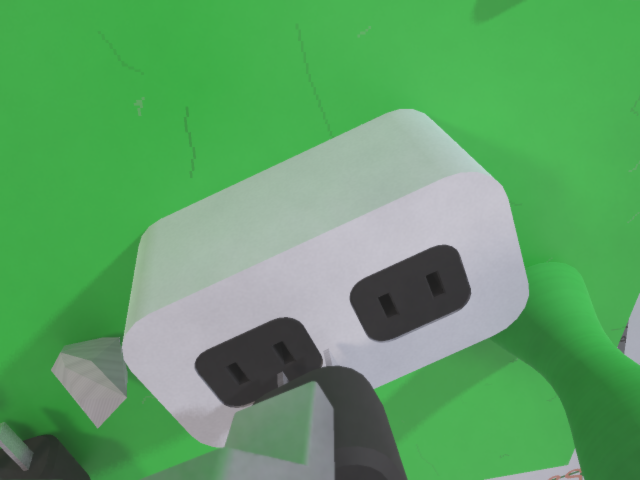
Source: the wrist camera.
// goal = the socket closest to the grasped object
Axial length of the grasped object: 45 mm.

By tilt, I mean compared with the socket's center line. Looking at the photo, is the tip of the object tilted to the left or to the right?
To the right.

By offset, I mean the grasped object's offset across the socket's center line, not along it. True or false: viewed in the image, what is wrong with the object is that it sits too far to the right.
True

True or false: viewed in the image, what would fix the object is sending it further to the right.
False

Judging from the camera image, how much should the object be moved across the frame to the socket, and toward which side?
11.4 mm toward the left

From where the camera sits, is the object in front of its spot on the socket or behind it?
behind

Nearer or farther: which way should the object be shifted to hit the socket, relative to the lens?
Nearer

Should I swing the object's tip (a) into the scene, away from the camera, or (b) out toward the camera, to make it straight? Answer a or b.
b

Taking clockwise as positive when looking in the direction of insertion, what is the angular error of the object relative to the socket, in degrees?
-2.8°

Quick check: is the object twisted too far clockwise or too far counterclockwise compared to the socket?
counterclockwise

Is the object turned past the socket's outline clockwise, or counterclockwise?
counterclockwise
